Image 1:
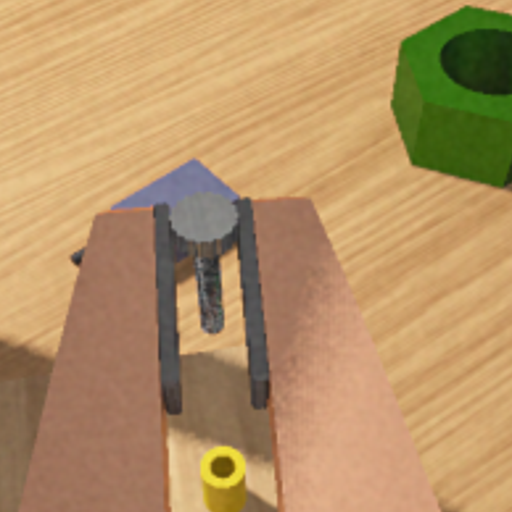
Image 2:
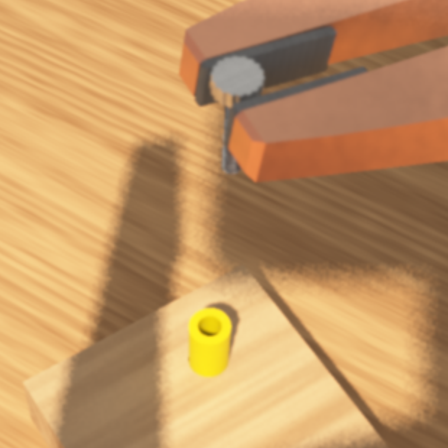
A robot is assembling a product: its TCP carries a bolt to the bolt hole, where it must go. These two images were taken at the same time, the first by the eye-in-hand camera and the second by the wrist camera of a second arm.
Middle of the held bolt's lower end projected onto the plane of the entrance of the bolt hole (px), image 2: (223, 320)
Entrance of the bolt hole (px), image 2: (209, 326)
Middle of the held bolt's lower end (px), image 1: (212, 325)
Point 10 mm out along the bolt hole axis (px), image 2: (210, 295)
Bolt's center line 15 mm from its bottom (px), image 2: (236, 99)
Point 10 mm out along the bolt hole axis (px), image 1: (220, 437)
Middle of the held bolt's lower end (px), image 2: (231, 167)
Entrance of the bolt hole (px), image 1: (222, 466)
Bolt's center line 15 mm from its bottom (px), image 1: (206, 246)
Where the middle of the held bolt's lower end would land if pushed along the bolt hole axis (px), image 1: (223, 481)

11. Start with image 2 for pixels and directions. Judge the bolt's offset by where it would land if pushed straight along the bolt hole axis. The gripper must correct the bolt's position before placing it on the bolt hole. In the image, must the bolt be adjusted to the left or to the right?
To the left
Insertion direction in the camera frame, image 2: [-0.02, 0.57, 0.82]
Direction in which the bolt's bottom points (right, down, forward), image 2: [-0.02, 0.57, 0.82]

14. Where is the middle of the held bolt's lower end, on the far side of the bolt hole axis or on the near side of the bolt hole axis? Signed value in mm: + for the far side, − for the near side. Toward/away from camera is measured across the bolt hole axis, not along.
1.3
